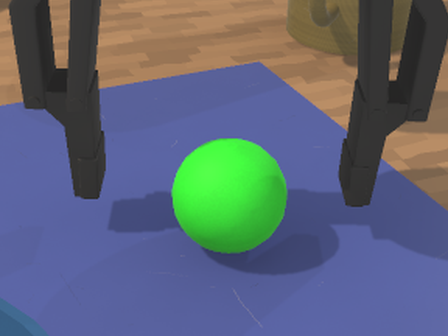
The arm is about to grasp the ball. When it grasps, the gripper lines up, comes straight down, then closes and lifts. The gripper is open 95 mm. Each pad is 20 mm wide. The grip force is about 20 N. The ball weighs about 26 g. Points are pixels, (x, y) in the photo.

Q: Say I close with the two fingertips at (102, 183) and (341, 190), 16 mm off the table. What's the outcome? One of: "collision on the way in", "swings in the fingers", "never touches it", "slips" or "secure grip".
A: secure grip
